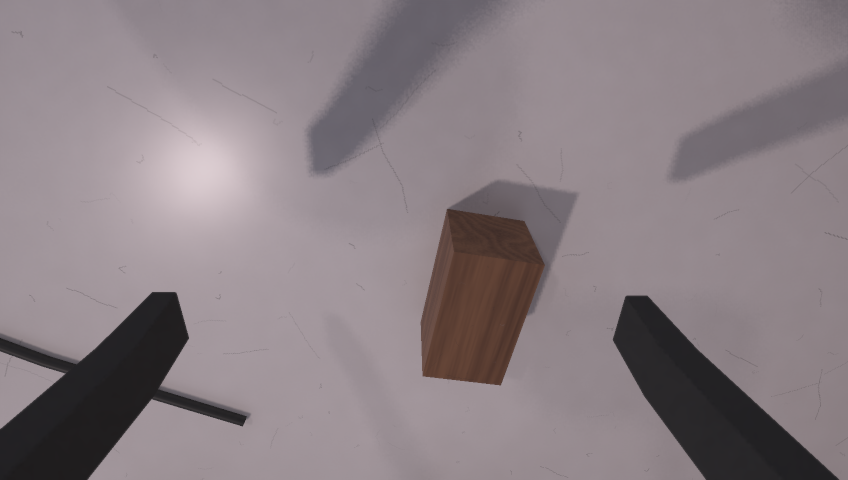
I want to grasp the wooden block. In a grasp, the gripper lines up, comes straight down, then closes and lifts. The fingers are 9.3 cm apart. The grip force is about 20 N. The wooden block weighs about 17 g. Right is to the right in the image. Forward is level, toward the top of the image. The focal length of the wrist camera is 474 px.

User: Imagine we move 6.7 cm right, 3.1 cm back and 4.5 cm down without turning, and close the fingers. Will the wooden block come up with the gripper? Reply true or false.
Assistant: false
